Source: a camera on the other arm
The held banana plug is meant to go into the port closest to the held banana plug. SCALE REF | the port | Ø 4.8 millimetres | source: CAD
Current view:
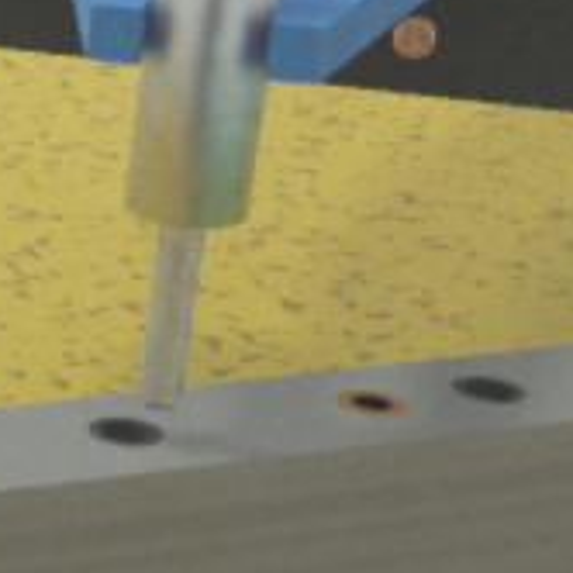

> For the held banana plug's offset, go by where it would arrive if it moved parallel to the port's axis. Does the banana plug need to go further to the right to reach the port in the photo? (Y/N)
N

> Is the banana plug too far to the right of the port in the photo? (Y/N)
Y

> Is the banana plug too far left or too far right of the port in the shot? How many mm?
Right, 2.5 mm
